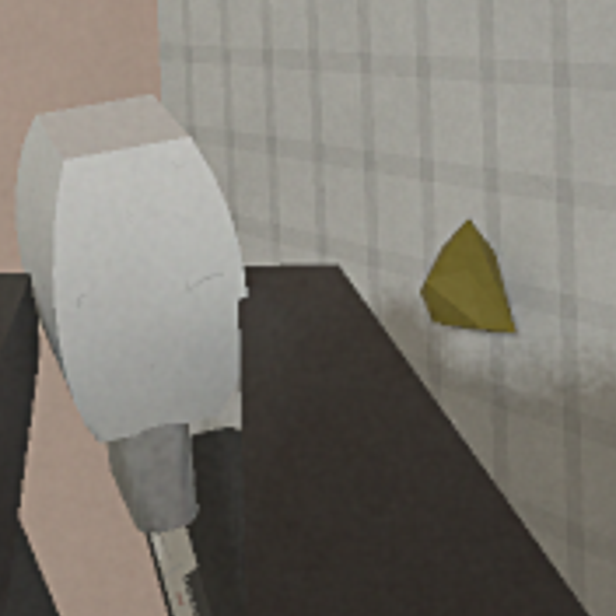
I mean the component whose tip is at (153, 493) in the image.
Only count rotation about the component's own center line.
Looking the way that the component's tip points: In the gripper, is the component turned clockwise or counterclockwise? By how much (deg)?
counterclockwise, 17°
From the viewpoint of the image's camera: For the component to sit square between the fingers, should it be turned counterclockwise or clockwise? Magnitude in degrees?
clockwise, 17°
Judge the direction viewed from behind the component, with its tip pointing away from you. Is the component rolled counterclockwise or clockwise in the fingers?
counterclockwise
